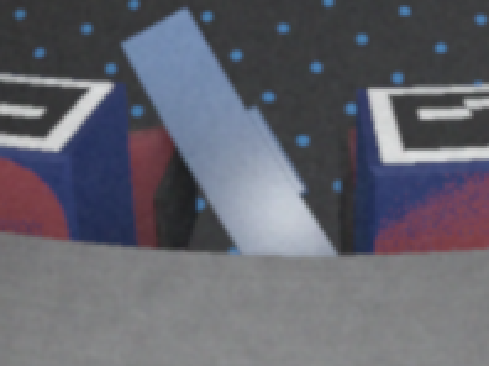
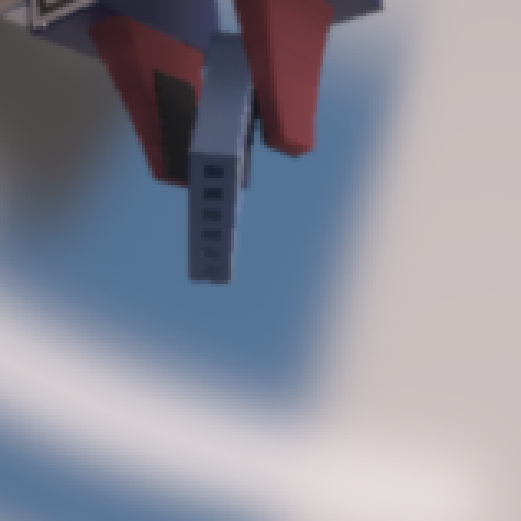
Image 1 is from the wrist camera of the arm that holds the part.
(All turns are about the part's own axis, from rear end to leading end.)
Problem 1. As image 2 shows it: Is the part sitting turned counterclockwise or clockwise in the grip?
clockwise
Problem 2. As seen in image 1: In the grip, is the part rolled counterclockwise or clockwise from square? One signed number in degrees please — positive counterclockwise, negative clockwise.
+32
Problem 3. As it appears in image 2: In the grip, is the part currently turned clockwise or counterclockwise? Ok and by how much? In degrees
clockwise, 32 deg
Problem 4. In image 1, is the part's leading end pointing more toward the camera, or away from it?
away
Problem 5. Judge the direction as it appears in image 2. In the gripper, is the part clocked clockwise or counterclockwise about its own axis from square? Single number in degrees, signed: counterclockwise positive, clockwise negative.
-32
